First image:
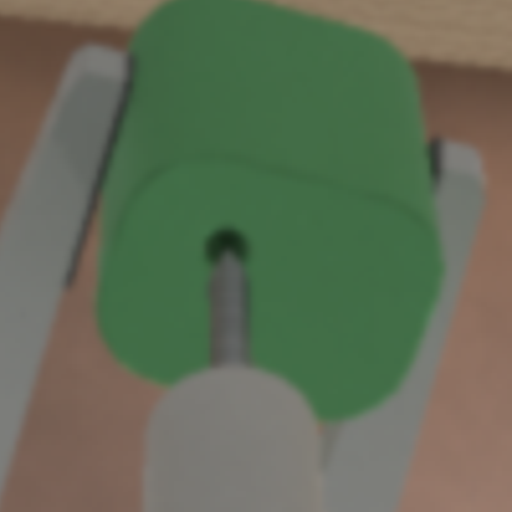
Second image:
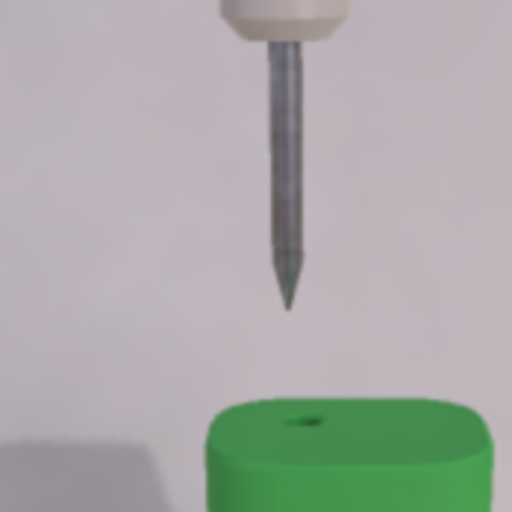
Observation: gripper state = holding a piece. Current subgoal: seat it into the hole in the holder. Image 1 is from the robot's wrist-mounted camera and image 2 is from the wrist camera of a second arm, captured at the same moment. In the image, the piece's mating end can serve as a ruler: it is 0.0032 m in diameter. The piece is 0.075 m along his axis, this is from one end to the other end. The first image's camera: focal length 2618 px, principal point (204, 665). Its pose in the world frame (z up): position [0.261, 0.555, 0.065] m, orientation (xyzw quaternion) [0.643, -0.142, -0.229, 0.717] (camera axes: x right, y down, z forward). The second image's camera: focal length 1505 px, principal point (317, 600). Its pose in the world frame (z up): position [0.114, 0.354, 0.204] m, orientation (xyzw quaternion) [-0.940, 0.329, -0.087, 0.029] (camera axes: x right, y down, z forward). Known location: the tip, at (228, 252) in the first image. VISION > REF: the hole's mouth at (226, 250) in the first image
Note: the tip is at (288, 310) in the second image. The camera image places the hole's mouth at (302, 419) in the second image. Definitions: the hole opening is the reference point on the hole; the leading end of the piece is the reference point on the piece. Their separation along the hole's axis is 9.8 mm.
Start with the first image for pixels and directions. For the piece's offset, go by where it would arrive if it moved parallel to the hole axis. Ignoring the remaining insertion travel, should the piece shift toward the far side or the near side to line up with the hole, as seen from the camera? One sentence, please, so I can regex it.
It should shift toward the far side.
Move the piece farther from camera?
Yes
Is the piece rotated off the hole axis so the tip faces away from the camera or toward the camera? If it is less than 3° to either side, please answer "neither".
neither
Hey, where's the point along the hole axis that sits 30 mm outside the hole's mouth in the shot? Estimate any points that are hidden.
(229, 449)
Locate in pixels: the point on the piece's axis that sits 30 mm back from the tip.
(232, 464)
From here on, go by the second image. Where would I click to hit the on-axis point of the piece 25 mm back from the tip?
(285, 40)
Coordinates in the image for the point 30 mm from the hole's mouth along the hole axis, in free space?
(299, 99)
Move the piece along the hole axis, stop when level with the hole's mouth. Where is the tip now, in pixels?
(289, 405)
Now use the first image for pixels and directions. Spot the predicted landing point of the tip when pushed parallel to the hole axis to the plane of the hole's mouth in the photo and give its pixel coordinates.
(227, 194)
